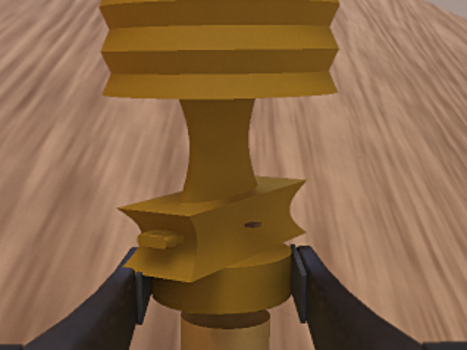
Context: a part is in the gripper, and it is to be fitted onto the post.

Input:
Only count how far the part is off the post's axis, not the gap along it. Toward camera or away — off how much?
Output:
2.6 mm away from the camera.
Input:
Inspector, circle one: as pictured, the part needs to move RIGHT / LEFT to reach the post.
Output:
Right
